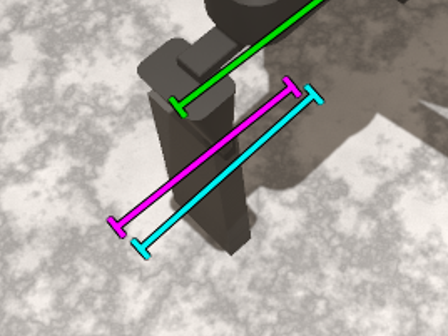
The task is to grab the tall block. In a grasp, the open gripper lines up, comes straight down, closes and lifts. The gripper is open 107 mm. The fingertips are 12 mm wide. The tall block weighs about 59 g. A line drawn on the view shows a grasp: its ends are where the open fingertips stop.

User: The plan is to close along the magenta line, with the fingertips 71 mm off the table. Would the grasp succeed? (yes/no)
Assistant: yes
